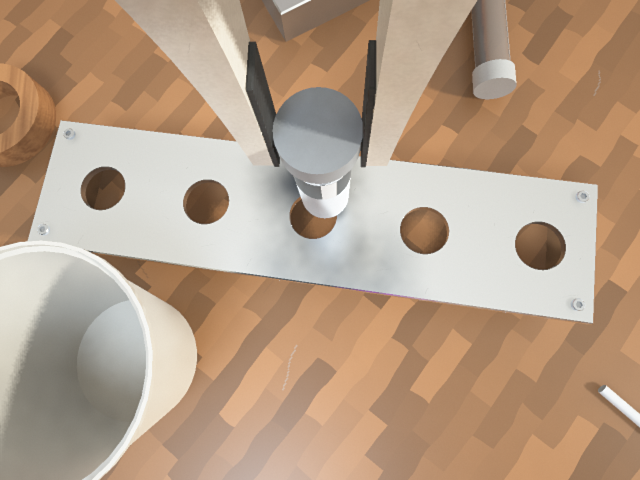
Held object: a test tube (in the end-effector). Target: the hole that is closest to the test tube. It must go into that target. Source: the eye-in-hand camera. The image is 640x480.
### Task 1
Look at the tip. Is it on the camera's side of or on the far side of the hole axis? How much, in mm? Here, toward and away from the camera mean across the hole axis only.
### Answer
Far side, 5.2 mm
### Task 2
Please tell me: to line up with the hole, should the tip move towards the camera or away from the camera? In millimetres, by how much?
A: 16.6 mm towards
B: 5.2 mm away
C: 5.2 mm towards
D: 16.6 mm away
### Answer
C
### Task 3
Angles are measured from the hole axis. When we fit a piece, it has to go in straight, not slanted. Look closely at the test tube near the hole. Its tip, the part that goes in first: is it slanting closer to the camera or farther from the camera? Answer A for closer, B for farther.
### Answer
B
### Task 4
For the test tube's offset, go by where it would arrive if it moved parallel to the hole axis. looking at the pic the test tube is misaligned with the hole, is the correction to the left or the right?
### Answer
to the left
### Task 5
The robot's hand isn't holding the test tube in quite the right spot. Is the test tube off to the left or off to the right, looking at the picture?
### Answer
It's off to the right.
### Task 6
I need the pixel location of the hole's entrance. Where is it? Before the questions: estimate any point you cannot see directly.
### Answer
[313, 215]
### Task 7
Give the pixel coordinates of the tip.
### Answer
[325, 195]
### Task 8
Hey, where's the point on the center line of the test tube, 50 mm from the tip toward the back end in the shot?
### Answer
[319, 147]
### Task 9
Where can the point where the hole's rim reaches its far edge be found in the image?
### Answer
[309, 193]
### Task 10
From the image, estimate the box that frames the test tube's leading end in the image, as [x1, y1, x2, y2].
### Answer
[304, 175, 345, 216]
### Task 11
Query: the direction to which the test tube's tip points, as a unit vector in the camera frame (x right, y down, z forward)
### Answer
[0.04, 0.12, 0.99]
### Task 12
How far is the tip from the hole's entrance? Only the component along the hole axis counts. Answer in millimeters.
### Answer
3.5 mm
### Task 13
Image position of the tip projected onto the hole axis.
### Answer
[312, 213]
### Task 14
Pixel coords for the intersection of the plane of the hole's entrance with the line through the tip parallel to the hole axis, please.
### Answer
[325, 199]
